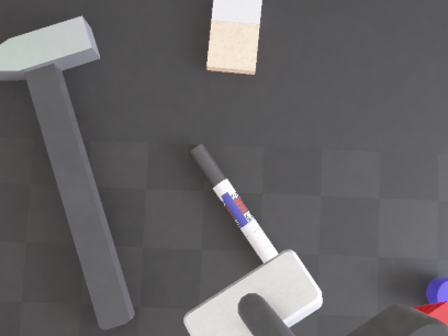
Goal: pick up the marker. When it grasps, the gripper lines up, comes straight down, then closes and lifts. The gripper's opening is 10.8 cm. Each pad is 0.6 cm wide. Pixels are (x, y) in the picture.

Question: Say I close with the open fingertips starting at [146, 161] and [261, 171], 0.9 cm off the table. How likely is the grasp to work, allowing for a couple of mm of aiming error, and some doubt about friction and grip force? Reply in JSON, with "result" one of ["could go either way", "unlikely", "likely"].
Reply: {"result": "could go either way"}
